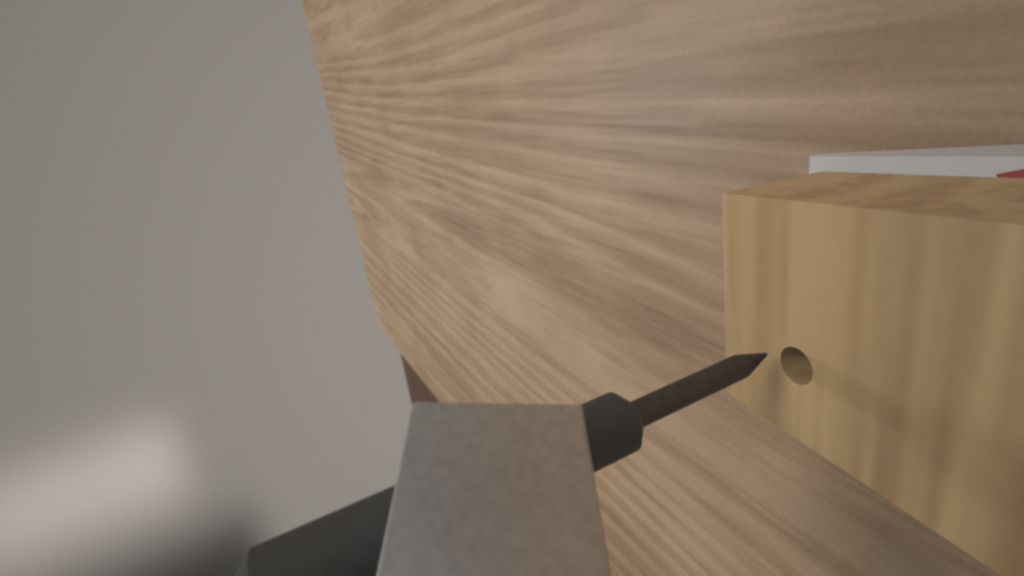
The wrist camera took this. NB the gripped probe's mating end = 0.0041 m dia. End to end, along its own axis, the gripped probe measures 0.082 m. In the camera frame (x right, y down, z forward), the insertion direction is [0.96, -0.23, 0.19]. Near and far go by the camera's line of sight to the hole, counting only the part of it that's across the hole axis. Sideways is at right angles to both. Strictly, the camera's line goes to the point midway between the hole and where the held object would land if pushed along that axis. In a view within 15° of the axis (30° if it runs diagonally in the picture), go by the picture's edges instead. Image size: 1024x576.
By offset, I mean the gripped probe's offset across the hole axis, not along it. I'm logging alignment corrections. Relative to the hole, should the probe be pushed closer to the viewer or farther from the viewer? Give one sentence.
It should be pushed closer to the viewer.
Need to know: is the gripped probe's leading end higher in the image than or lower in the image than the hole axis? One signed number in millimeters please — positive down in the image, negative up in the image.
-3.2
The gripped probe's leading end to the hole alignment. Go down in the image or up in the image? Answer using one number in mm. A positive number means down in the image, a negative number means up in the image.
3.2
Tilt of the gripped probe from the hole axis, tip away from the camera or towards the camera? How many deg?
Away, 8°
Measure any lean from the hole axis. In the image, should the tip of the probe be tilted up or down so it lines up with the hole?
down
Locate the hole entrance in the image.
(795, 365)
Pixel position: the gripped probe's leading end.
(765, 354)
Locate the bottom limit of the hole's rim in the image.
(805, 384)
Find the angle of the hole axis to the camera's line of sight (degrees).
51°
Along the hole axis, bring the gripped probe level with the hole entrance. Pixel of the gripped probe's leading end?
(779, 350)
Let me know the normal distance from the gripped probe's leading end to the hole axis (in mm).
3.7 mm
